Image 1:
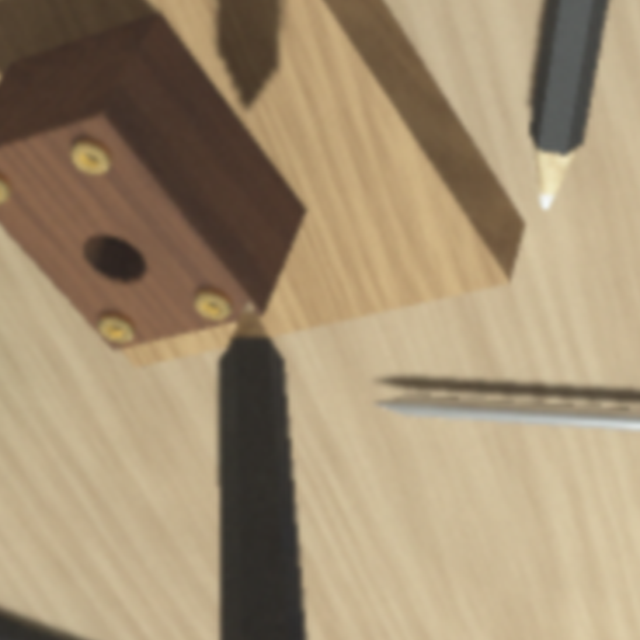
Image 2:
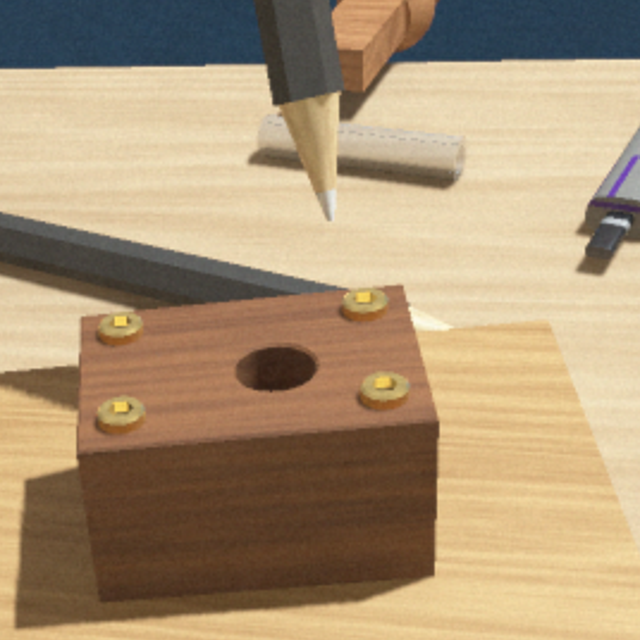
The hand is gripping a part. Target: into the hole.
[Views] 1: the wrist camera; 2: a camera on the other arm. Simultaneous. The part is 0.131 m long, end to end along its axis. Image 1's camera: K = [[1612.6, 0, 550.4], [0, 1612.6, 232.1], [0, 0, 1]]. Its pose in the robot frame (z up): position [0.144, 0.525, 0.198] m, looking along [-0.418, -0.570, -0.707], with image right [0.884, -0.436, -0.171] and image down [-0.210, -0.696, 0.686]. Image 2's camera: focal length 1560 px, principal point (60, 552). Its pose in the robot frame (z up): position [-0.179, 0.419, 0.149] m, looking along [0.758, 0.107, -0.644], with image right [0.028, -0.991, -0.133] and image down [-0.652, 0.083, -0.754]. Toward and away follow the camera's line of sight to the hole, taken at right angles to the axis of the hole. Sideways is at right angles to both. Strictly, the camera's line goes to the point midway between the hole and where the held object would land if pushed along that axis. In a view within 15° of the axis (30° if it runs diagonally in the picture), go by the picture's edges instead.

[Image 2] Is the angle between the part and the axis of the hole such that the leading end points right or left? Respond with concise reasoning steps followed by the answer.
Leading end at (330, 221)
20 mm back along its center line: (302, 64)
If it were straight, that would be at (327, 75)
The difference has a component of 23.3 px left
At about 8.16 px/mm, that's 23.3 / 8.16 = 2.9 mm
Its back end leans asin(2.9 / 20) = 8° that way, so its leading end points right
Final answer: Right
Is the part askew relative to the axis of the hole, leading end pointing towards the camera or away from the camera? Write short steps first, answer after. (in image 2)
If it were straight, the part would be seen about 61° from end-on
It's seen about 86° from end-on
Its back end leans 86 - 61 = 25° away from the camera, so its leading end points towards the camera
Final answer: Towards
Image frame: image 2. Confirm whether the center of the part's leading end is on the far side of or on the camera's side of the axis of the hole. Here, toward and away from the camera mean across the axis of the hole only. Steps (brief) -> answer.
Image 2: leading end at (330, 221), hole at (275, 366)
Image 1: leading end at (248, 305), hole at (113, 259)
Let g be the gap along the axis, d the offset away from image 2's camera, and s the offset to the right in image 2
s ≈ 7.6 mm
In image 2 it looks 18.4 mm out along the axis: 0.83 g + 0.56 d - 0.01 s = 18.4
In image 1 it looks -2.5 mm out along the axis: 0.78 g - 0.49 d + 0.39 s = -2.5
Solving: g = 7.1 mm, d = 22.5 mm
Final answer: Far side
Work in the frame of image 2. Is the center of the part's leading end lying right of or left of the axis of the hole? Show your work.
Leading end at (330, 221), hole at (275, 366)
Gap along the axis ≈ 7.0 mm
Pushed straight in, it lands at (331, 267)
Its miss has a component of 60.4 px right
Scale that way ≈ 7.92 px/mm
Offset = 60.4 / 7.92 = 7.6 mm
Final answer: Right
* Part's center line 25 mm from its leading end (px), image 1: (252, 396)
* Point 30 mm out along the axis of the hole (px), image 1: (34, 410)
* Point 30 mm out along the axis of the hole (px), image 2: (263, 142)
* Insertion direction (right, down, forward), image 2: [0.13, 0.75, 0.64]
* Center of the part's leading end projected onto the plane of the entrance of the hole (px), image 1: (263, 272)
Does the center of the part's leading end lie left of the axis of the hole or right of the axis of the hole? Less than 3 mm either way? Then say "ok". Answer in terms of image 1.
Right
